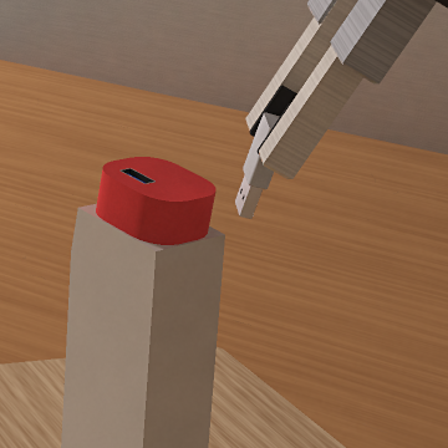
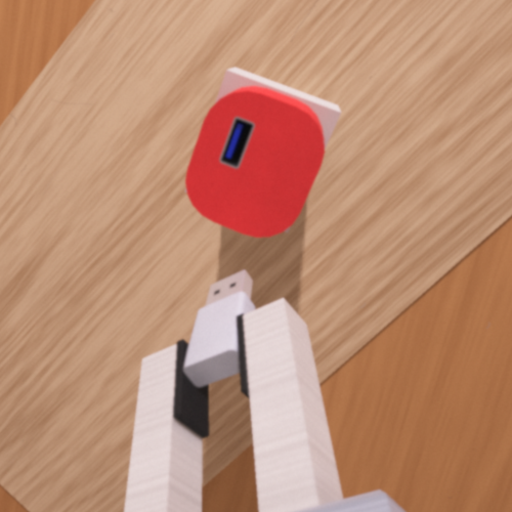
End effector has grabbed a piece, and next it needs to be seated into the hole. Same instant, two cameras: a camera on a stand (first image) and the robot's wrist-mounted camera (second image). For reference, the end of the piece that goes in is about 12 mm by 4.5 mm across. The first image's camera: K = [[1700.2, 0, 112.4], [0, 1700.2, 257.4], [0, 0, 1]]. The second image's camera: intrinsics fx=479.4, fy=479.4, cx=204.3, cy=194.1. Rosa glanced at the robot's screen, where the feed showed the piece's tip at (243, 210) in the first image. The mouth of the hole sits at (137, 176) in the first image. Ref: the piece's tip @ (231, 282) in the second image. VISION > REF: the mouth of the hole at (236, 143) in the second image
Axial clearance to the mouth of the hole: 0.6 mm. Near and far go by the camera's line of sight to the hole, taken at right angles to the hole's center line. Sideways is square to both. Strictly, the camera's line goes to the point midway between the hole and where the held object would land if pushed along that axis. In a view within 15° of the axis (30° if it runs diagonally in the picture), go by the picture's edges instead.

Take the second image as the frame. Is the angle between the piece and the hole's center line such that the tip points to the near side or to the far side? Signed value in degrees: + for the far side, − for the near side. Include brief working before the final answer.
If it were straight, the piece would be seen about 29° from end-on
It's seen about 36° from end-on
Its tail end leans 36 - 29 = 7° to the far side, so its tip points to the near side
Answer: -7

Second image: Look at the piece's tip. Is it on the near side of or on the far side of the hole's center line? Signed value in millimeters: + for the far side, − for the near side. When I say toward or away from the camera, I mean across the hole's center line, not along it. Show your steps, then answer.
The second image: tip at (231, 282), hole at (236, 143)
The first image: tip at (243, 210), hole at (137, 176)
Let g be the gap along the axis, d the offset away from the second image's camera, and s the offset to the right in the second image
s ≈ 14.3 mm
In the second image it looks 33.0 mm out along the axis: 0.24 g + 0.94 d - 0.23 s = 33.0
In the first image it looks -5.4 mm out along the axis: 0.94 g - 0.25 d + 0.25 s = -5.4
Solving: g = 0.7 mm, d = 38.4 mm
Answer: +38.4

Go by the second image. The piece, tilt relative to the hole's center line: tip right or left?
Left

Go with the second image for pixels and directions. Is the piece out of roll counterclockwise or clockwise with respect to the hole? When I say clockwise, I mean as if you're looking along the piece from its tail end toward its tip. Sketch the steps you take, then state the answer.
Across its tip, its midline runs from (214, 290) to (249, 274)
Matched to the hole, that would run from (224, 298) to (238, 266)
So it's rolled about 39° clockwise
Answer: Clockwise
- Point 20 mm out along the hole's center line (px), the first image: (147, 122)
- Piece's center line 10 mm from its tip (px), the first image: (252, 184)
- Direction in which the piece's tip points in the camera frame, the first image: [-0.29, 0.86, 0.41]
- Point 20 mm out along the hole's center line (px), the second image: (224, 159)
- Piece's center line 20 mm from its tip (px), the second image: (222, 329)
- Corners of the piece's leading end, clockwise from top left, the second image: (210, 284), (245, 268), (253, 280), (218, 295)
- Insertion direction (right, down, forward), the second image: [0.21, -0.29, 0.93]
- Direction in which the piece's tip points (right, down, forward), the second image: [0.16, -0.42, 0.89]
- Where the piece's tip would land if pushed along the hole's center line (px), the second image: (231, 281)
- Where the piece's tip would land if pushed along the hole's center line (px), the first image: (242, 212)

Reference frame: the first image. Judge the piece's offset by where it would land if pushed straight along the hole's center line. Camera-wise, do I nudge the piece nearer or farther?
farther

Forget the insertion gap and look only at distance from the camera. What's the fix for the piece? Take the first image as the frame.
Move it away from the camera.
